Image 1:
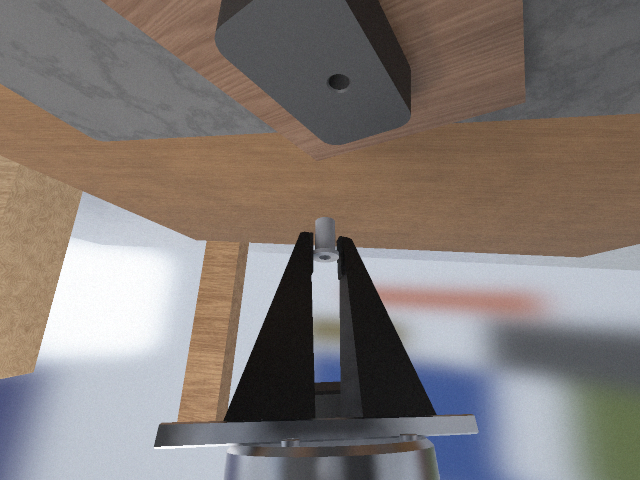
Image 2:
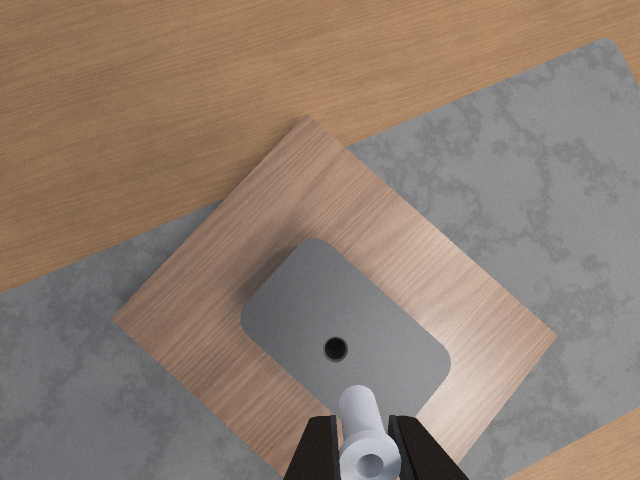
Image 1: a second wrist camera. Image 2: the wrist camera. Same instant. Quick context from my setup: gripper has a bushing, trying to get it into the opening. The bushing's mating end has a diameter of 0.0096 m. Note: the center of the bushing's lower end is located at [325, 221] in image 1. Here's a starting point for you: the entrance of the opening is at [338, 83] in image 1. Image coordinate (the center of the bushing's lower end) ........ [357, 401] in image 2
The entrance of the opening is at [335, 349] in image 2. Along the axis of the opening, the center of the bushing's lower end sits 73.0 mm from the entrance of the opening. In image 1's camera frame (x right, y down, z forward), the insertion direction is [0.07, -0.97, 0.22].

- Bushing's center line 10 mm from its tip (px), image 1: [325, 240]
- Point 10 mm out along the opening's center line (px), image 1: [337, 100]
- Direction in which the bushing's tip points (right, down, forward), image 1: [0.00, -0.90, 0.43]
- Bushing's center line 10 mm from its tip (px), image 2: [363, 431]
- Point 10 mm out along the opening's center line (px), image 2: [337, 355]
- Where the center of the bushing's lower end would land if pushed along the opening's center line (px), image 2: [336, 334]
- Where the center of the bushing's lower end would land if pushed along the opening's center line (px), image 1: [334, 93]
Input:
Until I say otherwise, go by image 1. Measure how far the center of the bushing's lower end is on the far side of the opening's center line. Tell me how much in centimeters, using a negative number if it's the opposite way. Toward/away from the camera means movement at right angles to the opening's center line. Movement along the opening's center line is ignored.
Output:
0.72
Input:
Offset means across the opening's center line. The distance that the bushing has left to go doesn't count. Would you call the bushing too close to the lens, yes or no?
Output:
No
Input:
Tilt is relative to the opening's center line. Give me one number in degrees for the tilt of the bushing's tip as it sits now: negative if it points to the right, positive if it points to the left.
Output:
+3°
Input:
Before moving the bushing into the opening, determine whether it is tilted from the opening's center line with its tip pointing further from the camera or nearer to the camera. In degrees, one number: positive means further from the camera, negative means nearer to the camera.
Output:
13
